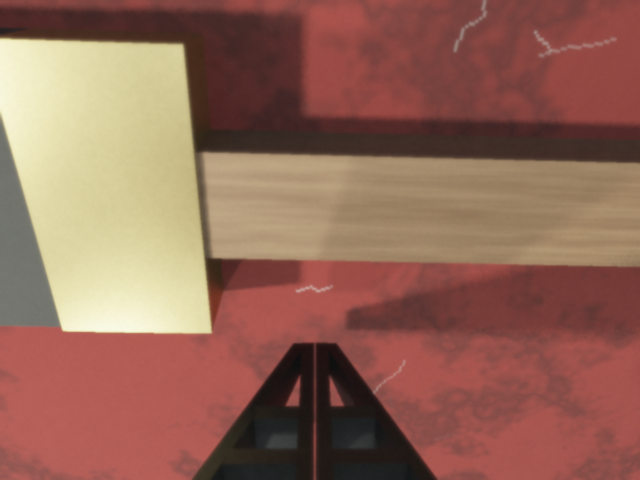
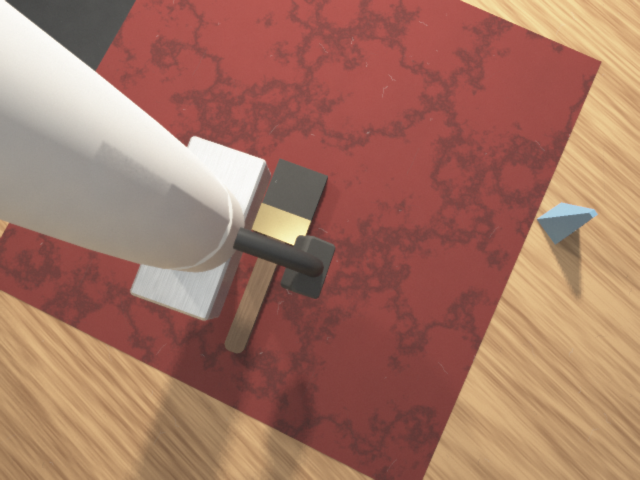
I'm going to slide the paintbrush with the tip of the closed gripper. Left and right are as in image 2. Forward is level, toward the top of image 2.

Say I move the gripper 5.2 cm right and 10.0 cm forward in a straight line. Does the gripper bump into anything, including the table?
Yes.
